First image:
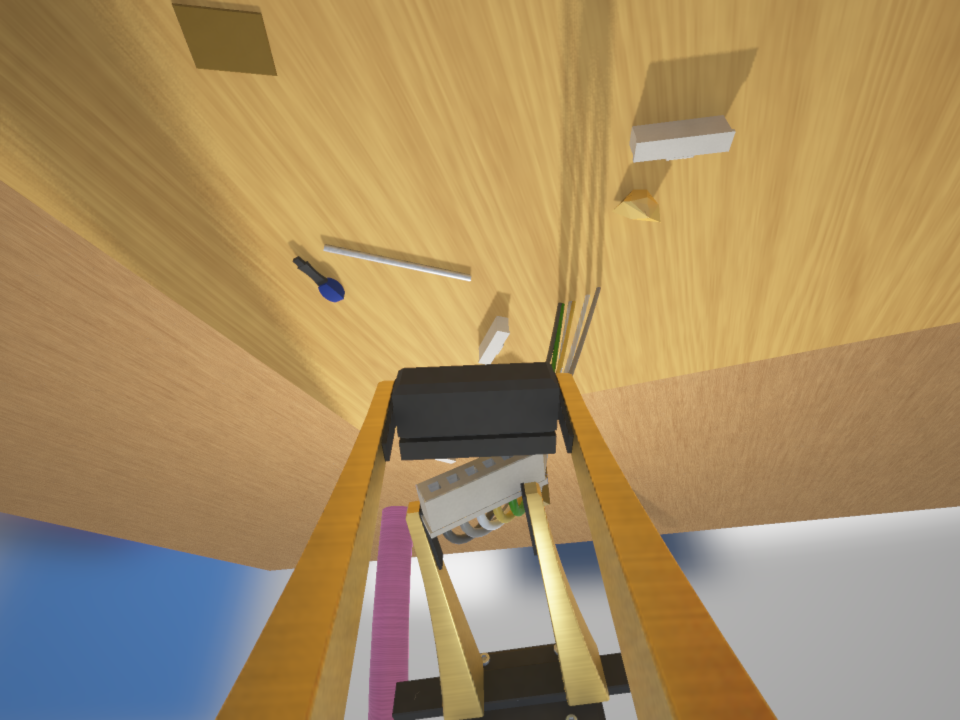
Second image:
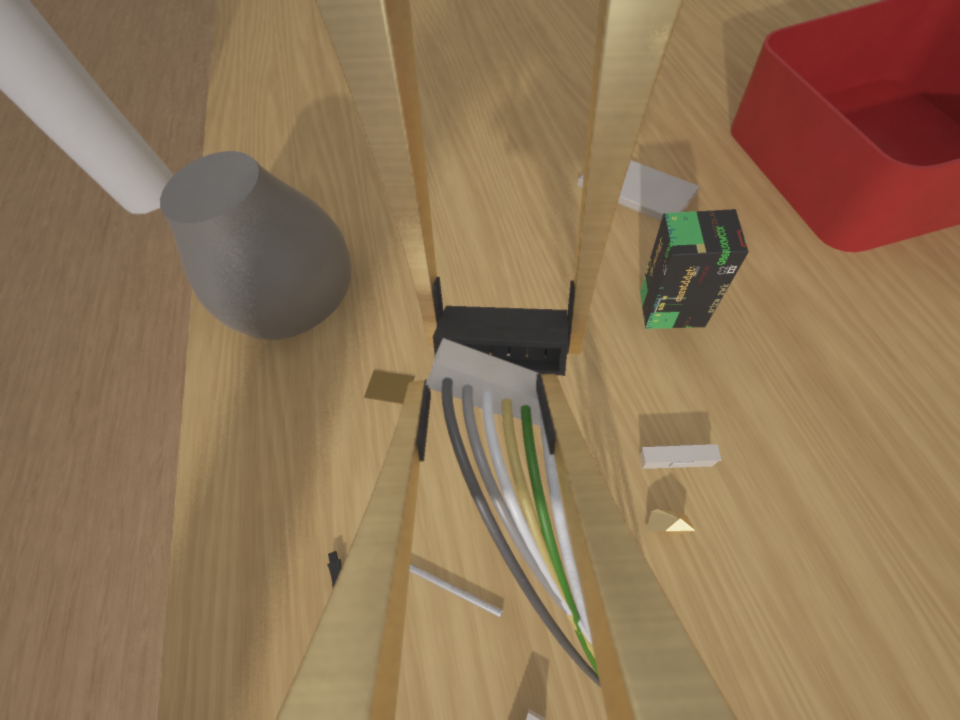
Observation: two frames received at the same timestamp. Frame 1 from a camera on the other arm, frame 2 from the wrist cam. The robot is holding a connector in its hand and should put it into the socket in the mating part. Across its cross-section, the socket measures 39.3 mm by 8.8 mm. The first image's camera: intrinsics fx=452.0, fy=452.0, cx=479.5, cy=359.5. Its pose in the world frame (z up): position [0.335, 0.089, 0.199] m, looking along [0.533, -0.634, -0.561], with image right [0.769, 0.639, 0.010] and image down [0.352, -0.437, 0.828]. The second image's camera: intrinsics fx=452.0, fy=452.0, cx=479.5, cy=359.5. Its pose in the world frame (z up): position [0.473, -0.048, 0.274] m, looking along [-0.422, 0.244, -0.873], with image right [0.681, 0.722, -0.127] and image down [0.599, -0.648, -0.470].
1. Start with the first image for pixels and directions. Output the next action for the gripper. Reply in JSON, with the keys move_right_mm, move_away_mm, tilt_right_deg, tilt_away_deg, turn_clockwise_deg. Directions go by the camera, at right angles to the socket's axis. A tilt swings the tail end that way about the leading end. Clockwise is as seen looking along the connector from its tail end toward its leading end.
{"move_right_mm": -0.4, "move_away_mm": 0.7, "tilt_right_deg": -6, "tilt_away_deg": 0, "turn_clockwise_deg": -24}
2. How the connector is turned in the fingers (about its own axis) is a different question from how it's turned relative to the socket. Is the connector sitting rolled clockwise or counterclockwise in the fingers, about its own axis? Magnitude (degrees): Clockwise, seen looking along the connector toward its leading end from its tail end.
clockwise, 24.8°
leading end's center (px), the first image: [480, 466]
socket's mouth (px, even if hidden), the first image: [478, 443]
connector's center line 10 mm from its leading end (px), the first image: [484, 491]
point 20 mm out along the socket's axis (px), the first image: [480, 494]
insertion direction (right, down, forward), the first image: [-0.03, -0.88, -0.47]
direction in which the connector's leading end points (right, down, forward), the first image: [-0.13, -0.87, -0.47]
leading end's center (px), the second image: [497, 369]
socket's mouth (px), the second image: [499, 356]
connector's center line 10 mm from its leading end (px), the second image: [497, 389]
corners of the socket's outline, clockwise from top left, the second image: [439, 342], [561, 348], [559, 371], [441, 364]
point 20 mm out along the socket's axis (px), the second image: [491, 395]
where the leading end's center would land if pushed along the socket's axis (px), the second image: [500, 355]
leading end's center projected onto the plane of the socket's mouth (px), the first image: [479, 445]
